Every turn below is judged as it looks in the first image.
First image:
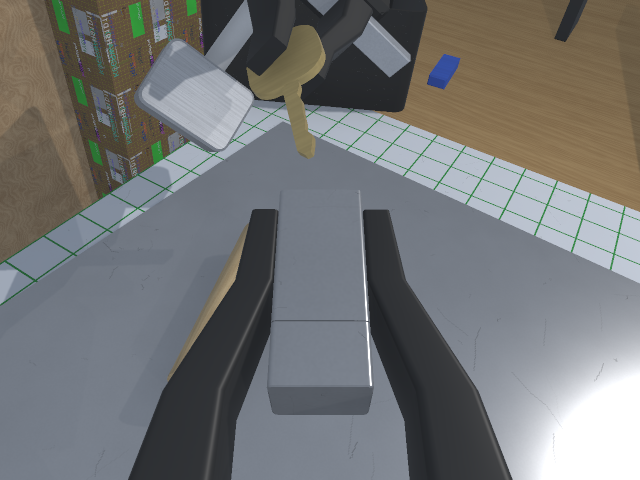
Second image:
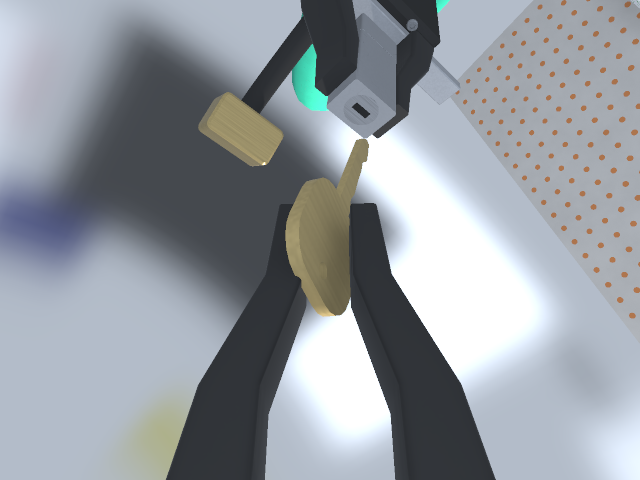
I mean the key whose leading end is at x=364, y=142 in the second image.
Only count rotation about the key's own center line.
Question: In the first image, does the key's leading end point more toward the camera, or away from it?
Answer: toward
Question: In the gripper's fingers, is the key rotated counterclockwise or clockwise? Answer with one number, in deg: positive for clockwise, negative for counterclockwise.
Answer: 22
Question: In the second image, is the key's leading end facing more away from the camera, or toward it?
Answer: away
